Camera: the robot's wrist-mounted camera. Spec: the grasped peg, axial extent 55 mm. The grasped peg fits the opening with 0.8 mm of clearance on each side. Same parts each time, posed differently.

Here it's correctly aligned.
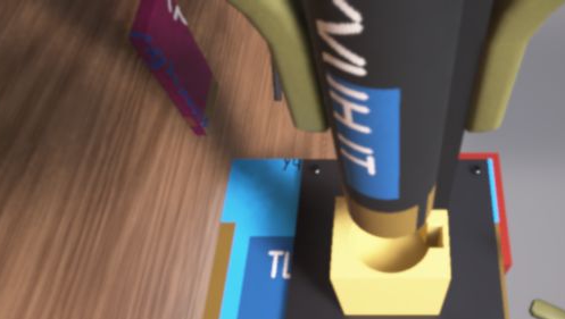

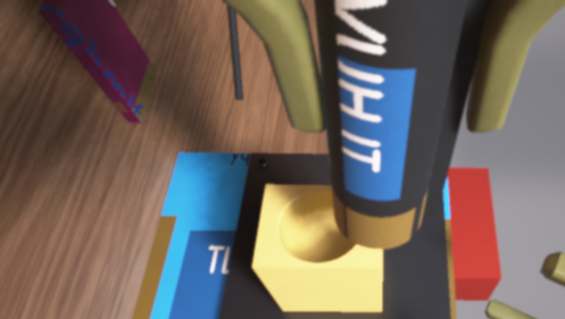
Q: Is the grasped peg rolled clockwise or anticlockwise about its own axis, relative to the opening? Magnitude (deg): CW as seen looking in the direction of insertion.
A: 9° anticlockwise
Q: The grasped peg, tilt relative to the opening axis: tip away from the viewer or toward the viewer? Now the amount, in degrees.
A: 5° toward
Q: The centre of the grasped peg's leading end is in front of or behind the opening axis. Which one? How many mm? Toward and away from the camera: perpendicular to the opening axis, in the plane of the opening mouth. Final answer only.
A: 7.1 mm in front
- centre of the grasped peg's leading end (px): (378, 212)
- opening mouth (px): (320, 224)

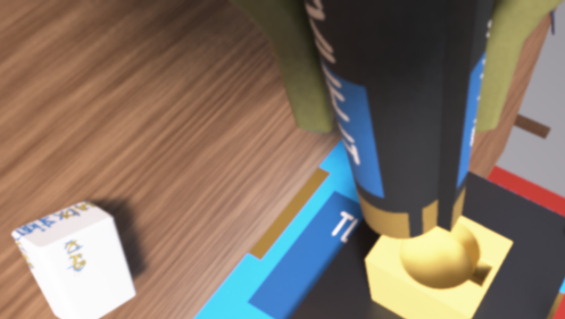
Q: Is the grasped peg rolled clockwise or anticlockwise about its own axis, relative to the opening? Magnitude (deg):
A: 2° anticlockwise
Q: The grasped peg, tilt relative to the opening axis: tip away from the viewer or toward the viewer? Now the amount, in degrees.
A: 0°
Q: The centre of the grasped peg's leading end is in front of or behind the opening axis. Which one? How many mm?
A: 3.1 mm behind
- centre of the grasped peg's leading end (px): (404, 201)
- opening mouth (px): (439, 250)

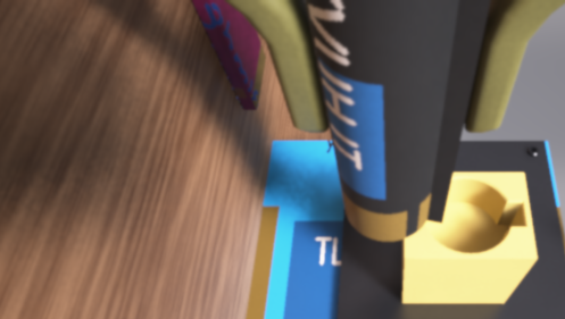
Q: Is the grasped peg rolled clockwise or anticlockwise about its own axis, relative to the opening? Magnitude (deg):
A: 13° clockwise
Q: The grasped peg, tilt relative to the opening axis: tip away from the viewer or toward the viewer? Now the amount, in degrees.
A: 1° toward
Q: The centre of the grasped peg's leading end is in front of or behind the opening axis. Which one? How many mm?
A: 4.5 mm in front
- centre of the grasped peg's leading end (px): (388, 203)
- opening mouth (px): (467, 213)

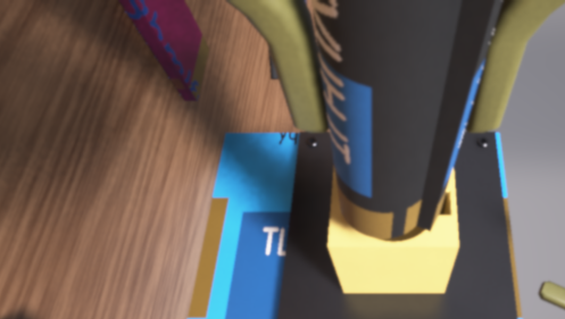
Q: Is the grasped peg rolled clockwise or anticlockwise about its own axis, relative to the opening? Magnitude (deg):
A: 25° clockwise
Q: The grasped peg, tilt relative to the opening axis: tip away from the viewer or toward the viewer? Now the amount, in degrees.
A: 0°
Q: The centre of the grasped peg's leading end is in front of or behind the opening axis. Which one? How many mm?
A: 3.6 mm in front
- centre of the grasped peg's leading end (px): (382, 200)
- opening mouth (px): (393, 202)

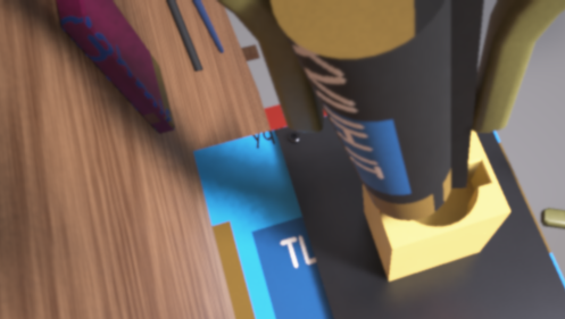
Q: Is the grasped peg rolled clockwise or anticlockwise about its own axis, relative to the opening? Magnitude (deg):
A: 19° clockwise
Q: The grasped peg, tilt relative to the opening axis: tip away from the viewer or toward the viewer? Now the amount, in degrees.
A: 6° away
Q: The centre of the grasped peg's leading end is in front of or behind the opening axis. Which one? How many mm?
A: 3.5 mm in front
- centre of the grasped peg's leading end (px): (409, 180)
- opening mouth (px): (435, 186)

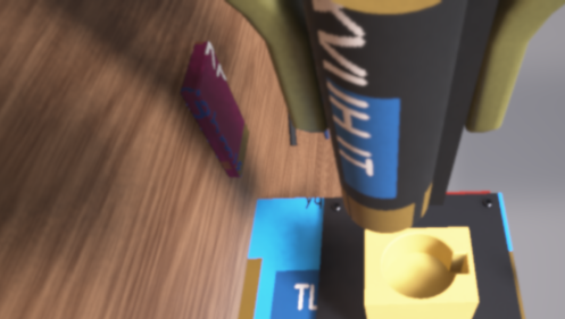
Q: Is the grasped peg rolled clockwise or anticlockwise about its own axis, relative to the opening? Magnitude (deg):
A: 2° clockwise
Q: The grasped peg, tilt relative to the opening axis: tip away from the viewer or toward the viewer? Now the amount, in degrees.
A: 9° away
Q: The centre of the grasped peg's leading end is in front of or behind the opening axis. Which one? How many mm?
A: 3.1 mm behind
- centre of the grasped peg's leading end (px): (386, 194)
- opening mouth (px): (419, 264)

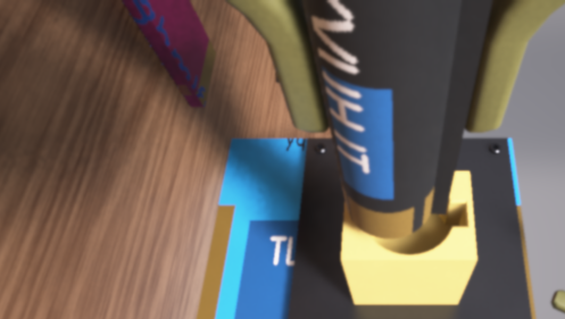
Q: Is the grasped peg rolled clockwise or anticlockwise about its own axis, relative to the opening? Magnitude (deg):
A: 5° clockwise
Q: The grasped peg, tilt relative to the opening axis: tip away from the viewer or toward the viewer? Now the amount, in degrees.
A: 0°
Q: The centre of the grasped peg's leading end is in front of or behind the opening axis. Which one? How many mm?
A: 0.7 mm behind
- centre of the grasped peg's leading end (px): (389, 200)
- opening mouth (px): (408, 213)
